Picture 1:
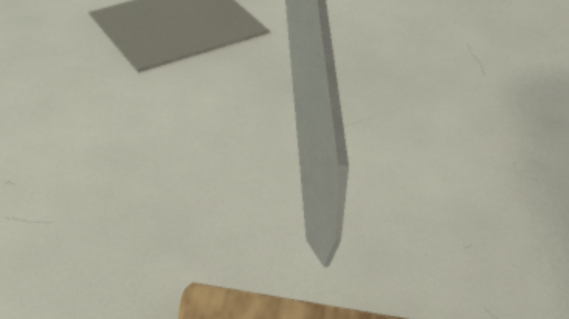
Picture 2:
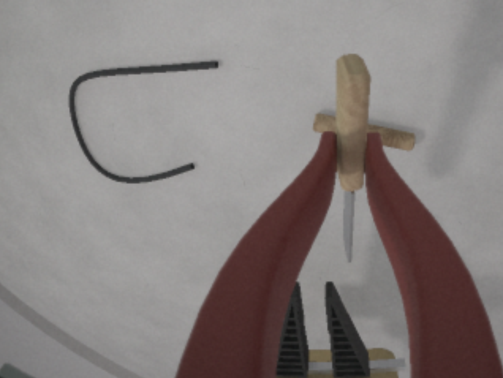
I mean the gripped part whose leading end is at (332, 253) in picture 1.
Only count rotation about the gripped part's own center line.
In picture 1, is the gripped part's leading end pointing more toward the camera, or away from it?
Toward
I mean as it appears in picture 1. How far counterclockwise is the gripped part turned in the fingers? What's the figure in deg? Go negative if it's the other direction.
-12
